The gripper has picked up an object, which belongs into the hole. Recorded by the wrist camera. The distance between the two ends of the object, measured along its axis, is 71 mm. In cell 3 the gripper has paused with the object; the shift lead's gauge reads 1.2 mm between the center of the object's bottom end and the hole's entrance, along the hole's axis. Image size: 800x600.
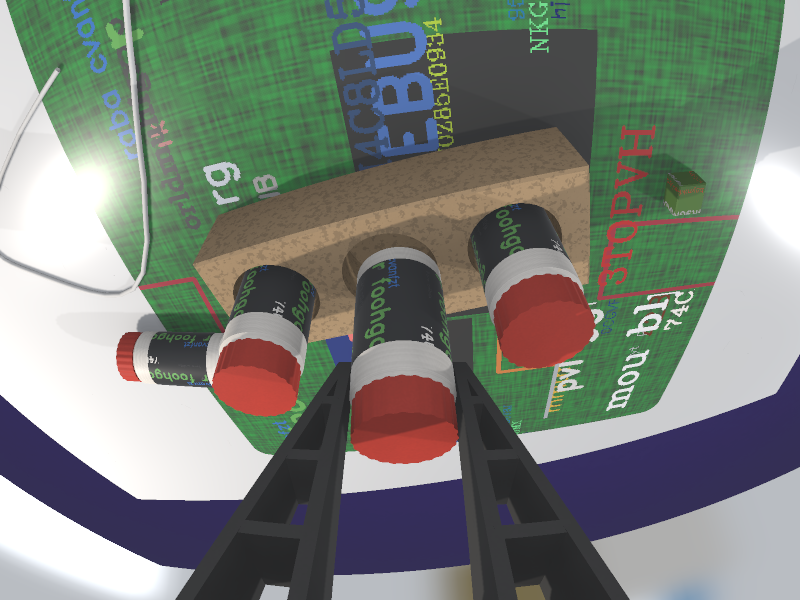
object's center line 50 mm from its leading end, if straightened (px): (402, 381)
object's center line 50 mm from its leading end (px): (402, 381)
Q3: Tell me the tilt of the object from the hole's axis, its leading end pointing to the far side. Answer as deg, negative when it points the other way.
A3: 0
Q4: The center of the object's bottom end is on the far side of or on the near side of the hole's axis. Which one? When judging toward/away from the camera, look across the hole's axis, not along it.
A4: far side
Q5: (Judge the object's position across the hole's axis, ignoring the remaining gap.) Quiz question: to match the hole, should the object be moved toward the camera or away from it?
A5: Toward it
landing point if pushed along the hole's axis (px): (398, 275)
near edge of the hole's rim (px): (388, 233)
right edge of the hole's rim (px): (437, 272)
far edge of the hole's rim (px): (391, 307)
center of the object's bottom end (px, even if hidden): (398, 277)
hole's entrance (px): (390, 273)
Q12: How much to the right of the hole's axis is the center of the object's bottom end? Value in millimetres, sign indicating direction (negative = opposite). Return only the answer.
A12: 3
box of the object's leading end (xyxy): [362, 248, 434, 303]
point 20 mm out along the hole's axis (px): (390, 308)
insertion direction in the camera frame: [-0.03, -0.69, 0.72]
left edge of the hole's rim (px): (342, 274)
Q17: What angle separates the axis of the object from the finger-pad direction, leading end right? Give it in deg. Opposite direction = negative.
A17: -2
